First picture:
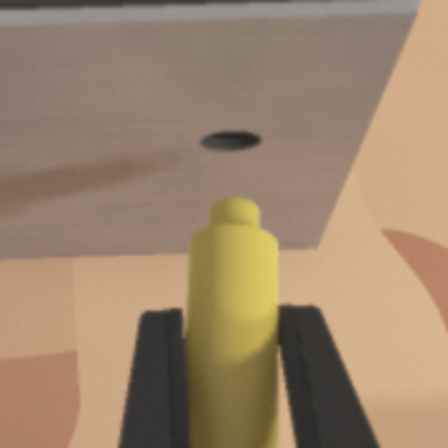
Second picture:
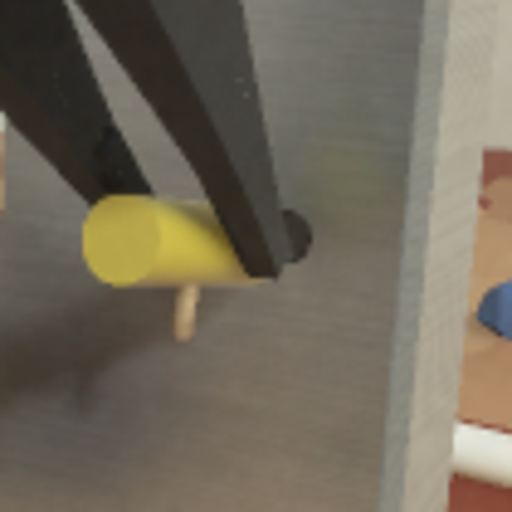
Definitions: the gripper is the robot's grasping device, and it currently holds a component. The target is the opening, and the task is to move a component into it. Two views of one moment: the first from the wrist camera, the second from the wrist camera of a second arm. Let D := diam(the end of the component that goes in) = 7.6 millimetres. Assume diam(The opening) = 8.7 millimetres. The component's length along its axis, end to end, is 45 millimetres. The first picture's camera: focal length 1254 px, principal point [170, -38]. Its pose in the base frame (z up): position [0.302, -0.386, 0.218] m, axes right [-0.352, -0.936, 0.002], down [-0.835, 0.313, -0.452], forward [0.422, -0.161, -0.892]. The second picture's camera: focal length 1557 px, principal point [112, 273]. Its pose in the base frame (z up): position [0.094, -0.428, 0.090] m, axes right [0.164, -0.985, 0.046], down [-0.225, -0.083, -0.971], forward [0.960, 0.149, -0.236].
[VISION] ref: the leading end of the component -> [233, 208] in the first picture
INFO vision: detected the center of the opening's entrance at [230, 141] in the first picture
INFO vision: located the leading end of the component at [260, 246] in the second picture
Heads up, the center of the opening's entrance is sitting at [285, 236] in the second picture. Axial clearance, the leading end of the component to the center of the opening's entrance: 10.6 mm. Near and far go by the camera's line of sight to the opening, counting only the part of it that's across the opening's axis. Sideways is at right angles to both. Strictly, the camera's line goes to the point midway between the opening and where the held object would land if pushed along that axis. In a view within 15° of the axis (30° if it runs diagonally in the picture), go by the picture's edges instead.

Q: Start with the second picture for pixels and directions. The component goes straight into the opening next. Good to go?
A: Not yet. Tilt the component's rear end 11° toward the bottom of the picture, pivoting on its tip. Then slide it straight in.

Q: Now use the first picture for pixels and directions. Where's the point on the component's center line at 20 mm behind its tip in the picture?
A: [231, 339]

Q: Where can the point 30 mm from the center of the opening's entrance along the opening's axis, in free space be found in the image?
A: [242, 343]

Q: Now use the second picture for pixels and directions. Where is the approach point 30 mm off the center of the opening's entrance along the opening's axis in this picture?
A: [212, 269]

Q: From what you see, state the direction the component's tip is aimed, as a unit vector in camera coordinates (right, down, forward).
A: [0.52, 0.01, 0.85]

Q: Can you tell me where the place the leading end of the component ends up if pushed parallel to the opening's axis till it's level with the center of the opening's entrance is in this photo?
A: [284, 236]

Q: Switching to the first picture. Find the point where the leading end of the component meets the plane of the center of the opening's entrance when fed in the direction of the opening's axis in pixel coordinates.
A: [229, 141]
